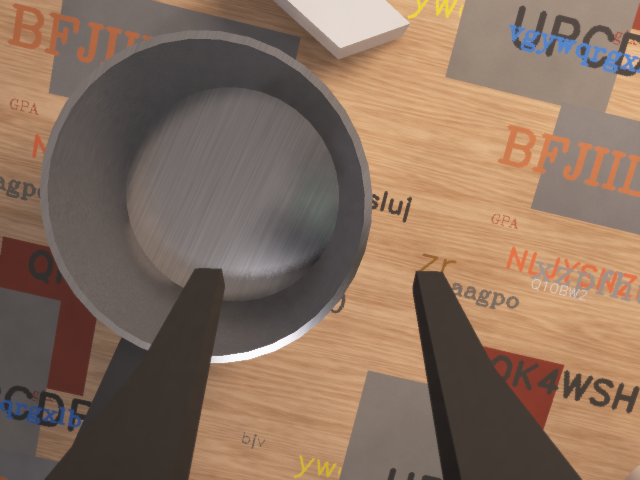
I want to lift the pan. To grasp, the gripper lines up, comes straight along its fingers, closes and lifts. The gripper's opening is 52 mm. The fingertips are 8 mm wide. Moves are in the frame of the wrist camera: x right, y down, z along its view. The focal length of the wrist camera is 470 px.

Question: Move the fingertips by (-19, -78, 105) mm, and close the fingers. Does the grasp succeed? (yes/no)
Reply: no

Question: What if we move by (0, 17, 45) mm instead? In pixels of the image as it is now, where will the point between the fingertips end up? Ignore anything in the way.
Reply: (319, 314)

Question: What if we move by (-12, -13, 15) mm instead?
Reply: (279, 230)

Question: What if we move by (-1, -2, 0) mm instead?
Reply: (313, 271)

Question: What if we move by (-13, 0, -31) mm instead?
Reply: (257, 289)

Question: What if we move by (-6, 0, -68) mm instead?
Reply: (271, 320)

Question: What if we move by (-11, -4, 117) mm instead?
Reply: (298, 252)

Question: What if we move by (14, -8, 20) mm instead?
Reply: (362, 247)

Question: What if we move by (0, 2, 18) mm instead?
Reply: (318, 279)
